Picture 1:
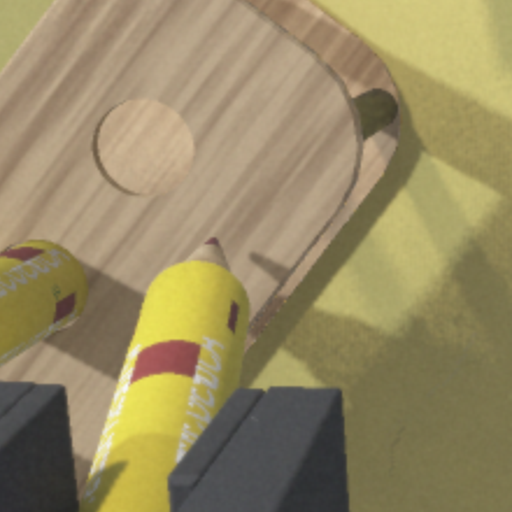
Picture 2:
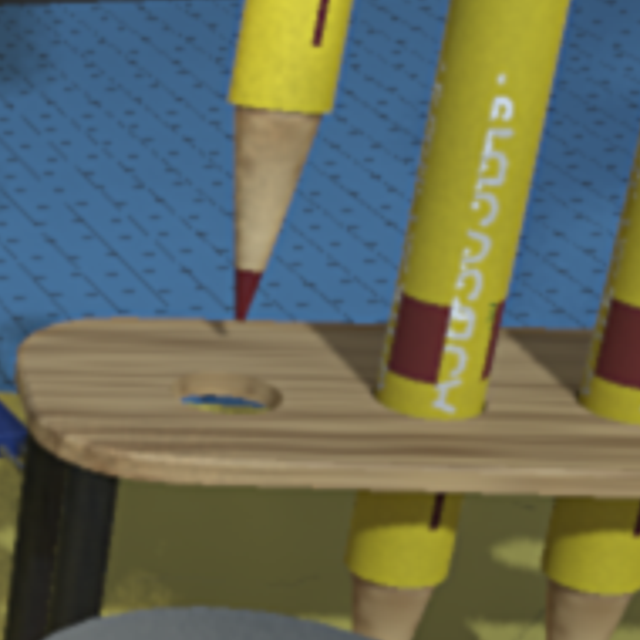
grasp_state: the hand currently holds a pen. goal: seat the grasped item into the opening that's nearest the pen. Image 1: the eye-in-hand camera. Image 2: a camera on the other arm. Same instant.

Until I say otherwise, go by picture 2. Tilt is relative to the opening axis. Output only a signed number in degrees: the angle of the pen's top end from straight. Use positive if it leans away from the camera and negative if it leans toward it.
12
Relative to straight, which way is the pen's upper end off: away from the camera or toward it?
Its upper end is off away from the camera.
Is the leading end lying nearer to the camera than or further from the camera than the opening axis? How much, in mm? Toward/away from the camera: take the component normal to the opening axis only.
12 mm further
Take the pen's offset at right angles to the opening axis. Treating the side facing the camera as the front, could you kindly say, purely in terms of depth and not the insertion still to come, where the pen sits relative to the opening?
Behind it
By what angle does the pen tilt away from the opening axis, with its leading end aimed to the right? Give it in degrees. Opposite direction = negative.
-1
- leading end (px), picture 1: [213, 241]
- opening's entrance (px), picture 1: [143, 148]
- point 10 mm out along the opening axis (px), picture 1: [119, 157]
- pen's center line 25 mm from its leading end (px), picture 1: [194, 323]
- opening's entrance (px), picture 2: [226, 393]
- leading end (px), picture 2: [239, 320]
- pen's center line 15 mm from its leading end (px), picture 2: [267, 169]
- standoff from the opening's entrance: 3 mm
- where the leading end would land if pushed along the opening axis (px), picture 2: [235, 348]
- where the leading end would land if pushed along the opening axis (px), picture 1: [219, 237]
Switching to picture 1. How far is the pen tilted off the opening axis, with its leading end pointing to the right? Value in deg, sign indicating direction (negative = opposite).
-6
